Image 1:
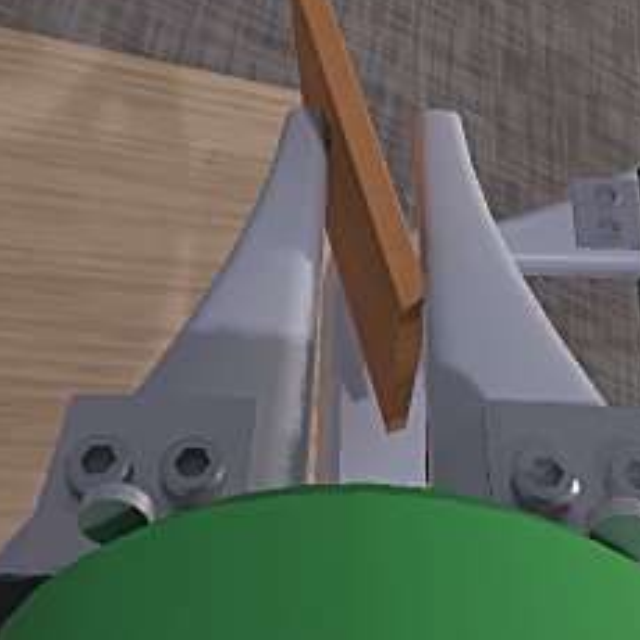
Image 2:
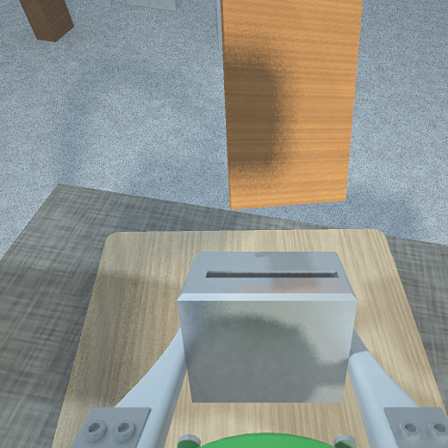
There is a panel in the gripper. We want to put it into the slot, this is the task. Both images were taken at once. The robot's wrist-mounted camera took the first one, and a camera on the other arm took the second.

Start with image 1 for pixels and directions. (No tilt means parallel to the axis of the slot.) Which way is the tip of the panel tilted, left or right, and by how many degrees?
Right, 5.7 degrees

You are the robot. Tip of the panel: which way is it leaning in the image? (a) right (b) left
a

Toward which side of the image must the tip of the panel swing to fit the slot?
Left

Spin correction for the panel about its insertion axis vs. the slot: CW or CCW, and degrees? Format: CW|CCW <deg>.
CW 18.8

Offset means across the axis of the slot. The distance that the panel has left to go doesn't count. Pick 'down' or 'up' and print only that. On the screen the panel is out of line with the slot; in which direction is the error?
up

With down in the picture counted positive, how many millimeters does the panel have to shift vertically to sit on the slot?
7 mm

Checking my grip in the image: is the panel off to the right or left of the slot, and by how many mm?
Left, 18 mm

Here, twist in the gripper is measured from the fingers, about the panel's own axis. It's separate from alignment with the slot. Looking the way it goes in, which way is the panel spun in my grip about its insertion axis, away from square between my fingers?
Counterclockwise

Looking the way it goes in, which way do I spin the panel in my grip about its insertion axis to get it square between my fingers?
Clockwise

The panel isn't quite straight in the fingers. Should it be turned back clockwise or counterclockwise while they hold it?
It should be turned back clockwise, 18.8 degrees.
